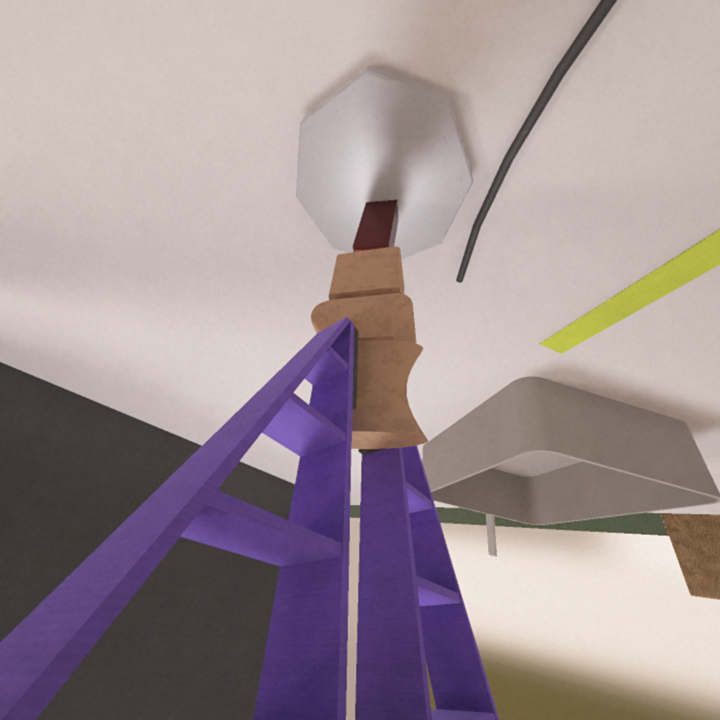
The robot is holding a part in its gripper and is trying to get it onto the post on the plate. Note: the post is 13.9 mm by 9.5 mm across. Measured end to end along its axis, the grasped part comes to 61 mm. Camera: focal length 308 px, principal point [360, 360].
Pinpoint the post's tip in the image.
[371, 258]
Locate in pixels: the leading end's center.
[371, 271]
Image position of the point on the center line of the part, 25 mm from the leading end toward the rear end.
[366, 323]
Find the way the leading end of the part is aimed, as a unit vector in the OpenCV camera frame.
[0.08, -0.80, 0.60]
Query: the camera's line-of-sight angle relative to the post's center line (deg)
37
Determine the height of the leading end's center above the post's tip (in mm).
13.9
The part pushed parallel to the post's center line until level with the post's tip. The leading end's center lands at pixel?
[377, 246]
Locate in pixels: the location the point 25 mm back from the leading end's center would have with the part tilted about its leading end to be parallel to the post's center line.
[359, 324]
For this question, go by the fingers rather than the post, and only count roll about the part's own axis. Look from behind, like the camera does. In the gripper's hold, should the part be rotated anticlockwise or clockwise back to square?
It should be rotated anticlockwise by 23 degrees.
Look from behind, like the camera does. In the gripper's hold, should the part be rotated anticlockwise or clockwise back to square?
It should be rotated anticlockwise by 23 degrees.
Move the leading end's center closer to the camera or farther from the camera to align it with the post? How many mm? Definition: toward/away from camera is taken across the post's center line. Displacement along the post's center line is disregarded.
5.4 mm farther
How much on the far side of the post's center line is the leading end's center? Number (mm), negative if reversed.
-5.4
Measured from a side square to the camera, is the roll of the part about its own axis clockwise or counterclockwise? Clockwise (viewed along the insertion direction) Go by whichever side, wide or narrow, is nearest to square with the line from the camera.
counterclockwise
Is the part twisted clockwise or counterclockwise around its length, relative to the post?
counterclockwise
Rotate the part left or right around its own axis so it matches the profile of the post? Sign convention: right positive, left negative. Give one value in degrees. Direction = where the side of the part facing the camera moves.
3
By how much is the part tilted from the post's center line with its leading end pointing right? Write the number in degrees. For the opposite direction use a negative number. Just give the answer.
-5
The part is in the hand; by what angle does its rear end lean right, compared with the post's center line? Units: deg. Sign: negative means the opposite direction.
5
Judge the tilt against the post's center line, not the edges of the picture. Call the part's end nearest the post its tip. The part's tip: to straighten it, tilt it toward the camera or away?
Toward, by 2°.
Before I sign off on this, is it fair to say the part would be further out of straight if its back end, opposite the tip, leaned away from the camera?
No
